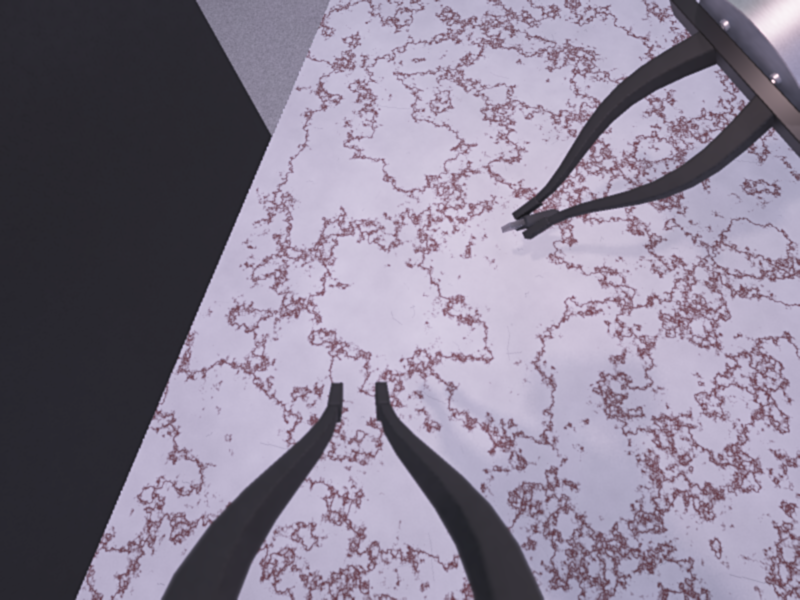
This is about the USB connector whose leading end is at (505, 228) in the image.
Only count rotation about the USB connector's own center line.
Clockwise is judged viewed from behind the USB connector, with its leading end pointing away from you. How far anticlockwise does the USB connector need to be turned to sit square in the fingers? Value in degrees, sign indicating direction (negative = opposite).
-17

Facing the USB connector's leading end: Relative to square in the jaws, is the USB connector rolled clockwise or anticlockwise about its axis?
Clockwise
